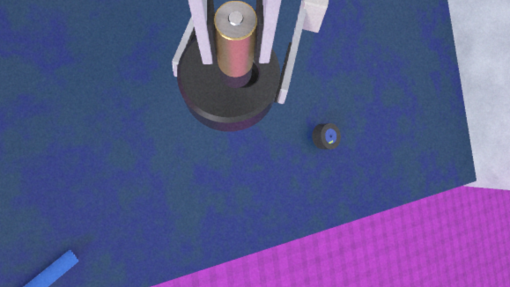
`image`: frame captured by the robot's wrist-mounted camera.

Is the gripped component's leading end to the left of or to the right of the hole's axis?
Left
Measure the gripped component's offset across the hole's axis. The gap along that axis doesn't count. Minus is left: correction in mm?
4 mm
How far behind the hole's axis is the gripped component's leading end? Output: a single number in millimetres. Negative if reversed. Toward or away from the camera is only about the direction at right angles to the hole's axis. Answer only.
-8
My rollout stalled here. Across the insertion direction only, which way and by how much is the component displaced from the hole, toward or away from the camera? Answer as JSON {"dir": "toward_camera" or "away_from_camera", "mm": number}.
{"dir": "toward_camera", "mm": 8}
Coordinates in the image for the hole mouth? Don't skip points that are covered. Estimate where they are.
(243, 72)
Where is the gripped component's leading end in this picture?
(235, 72)
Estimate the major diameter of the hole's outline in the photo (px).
30
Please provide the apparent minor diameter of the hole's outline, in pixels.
28
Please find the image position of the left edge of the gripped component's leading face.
(219, 72)
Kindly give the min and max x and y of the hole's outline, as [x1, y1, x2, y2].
[229, 58, 258, 86]
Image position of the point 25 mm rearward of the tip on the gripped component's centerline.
(235, 50)
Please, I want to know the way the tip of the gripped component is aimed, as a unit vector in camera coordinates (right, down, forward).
[-0.01, 0.30, 0.95]
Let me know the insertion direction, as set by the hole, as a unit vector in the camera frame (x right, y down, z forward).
[-0.01, 0.31, 0.95]
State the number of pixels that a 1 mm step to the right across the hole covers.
2.0
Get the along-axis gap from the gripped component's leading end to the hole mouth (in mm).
21
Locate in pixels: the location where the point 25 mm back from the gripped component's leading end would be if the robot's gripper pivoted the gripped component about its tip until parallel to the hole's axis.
(234, 49)
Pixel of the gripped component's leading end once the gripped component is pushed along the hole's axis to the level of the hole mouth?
(235, 88)
